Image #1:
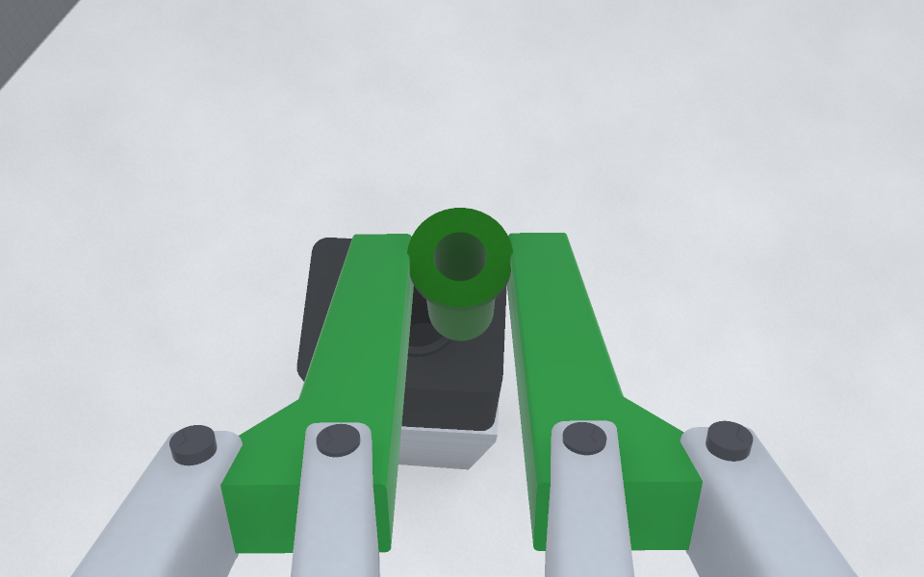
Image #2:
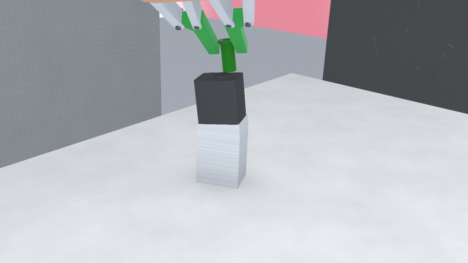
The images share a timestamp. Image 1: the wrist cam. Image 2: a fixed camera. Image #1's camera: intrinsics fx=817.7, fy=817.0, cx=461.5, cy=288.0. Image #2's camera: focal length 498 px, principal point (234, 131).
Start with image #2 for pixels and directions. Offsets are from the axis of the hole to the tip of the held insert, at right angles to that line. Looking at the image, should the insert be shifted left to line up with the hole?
Yes

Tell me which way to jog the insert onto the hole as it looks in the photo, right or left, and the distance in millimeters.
Left, 7.8 millimeters

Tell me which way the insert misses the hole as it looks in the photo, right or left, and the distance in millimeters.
Right, 7.8 millimeters

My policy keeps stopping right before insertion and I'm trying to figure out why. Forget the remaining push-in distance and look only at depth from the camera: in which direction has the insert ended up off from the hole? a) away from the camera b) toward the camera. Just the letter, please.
b

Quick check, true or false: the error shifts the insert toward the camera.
True

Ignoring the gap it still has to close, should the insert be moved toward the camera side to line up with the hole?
No
